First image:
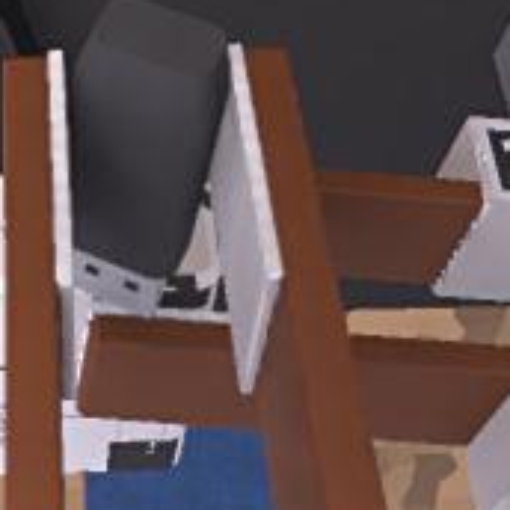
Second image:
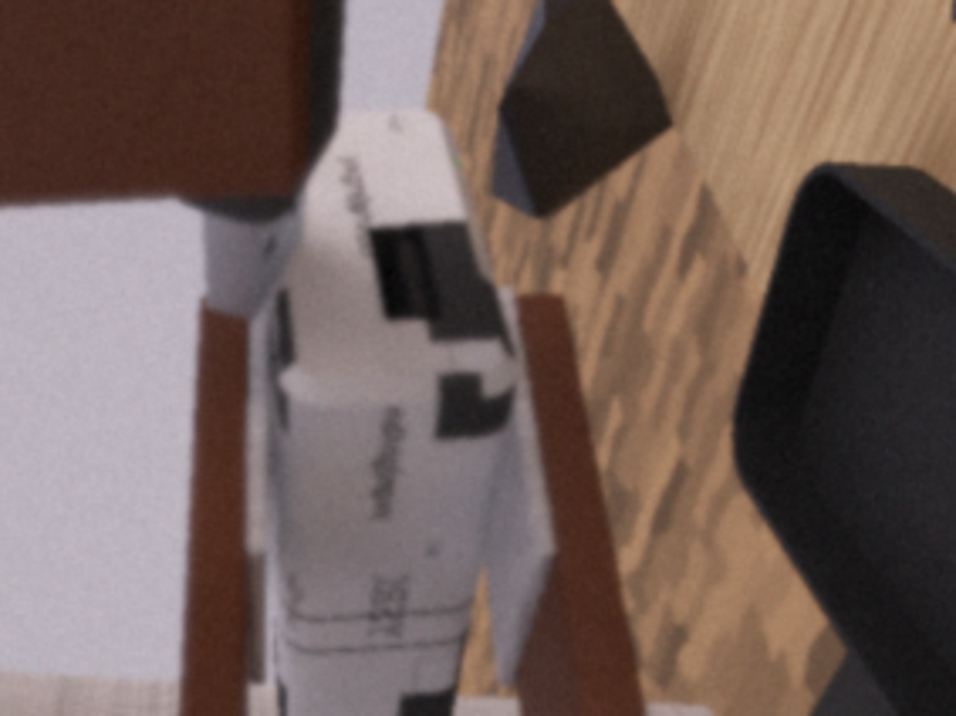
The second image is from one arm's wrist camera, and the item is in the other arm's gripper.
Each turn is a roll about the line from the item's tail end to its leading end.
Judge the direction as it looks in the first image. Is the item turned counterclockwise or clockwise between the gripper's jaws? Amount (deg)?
26° clockwise
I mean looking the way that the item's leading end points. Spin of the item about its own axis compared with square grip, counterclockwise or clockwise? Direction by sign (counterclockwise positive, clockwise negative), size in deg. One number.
-26
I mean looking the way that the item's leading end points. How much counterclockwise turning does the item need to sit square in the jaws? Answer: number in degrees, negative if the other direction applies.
26
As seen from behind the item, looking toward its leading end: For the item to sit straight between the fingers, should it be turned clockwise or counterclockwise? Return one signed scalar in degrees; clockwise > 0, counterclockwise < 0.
-26
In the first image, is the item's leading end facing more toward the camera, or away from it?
Away
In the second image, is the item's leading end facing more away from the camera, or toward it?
Away
